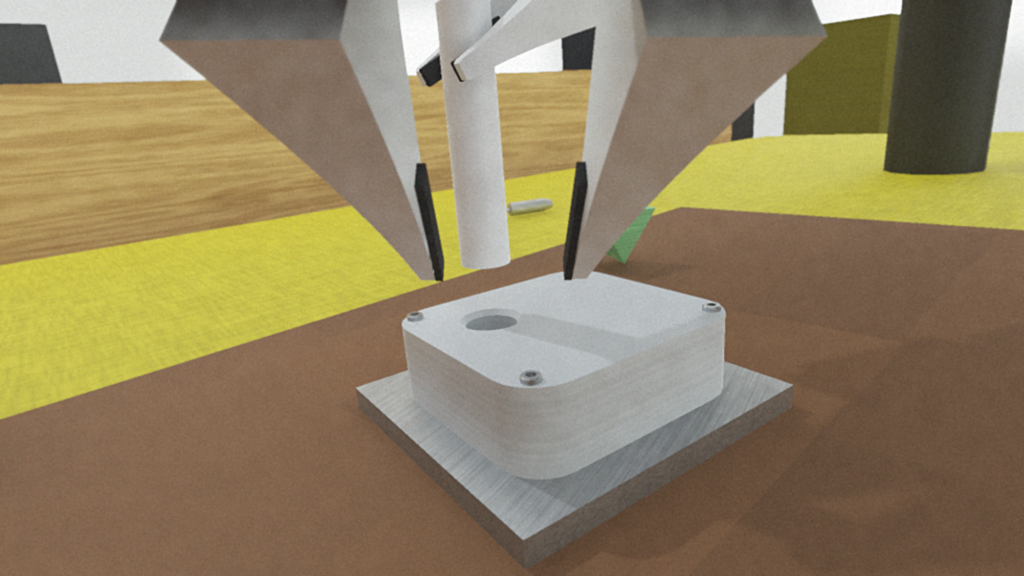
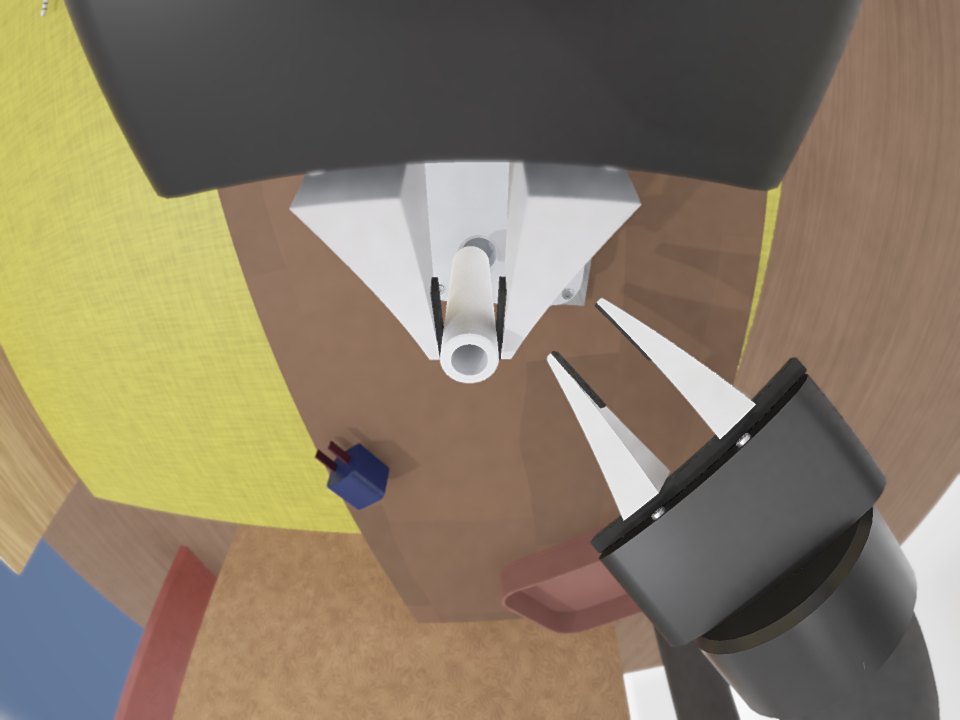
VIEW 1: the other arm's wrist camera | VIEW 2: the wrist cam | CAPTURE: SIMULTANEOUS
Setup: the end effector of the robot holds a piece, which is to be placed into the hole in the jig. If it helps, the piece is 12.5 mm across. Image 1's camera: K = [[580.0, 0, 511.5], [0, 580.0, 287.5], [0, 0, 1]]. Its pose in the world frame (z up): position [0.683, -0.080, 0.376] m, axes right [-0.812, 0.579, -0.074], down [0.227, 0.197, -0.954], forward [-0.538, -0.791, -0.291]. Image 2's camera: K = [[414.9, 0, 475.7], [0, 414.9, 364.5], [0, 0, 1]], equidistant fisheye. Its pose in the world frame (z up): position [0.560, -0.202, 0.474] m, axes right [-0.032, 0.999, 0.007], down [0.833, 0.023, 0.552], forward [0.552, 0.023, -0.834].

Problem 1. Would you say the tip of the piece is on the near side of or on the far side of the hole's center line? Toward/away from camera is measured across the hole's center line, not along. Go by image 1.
far side
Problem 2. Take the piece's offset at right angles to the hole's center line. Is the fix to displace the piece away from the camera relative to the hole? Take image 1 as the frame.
No
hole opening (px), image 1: (491, 318)
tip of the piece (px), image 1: (485, 262)
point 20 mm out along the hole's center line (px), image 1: (484, 242)
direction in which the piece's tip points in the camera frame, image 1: [0.07, 0.95, 0.29]
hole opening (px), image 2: (478, 255)
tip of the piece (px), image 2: (470, 263)
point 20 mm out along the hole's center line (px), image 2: (479, 274)
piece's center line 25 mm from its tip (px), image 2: (470, 292)
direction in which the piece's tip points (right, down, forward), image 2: [-0.01, -0.55, 0.83]
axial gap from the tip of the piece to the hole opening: 0.014 m
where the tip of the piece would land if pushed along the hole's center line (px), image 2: (470, 251)
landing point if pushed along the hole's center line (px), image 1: (490, 314)
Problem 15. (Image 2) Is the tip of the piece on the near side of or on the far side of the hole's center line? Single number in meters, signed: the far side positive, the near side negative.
-0.002
